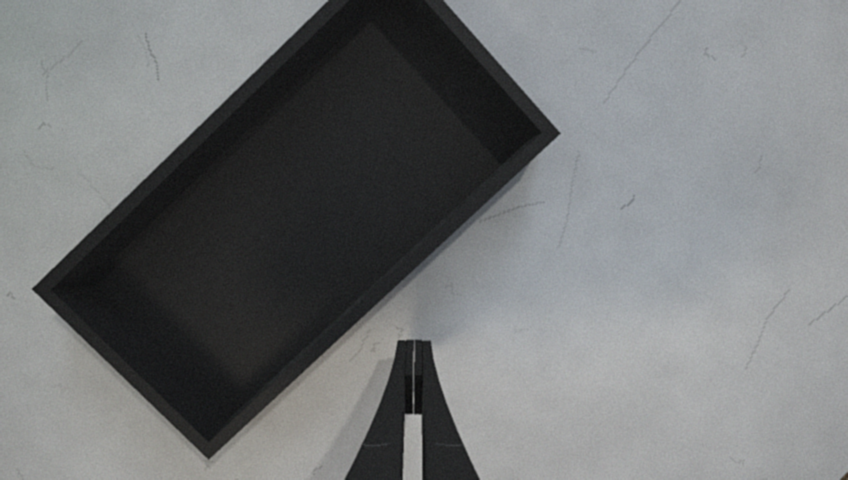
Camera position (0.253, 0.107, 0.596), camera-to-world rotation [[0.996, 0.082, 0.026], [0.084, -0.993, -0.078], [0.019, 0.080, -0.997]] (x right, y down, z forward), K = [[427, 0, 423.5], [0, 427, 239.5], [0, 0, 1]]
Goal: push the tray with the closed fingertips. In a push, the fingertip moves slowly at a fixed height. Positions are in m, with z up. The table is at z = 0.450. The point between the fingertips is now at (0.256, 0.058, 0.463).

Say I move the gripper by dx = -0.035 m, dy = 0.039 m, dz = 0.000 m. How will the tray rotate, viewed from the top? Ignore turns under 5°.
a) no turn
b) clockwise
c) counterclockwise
a
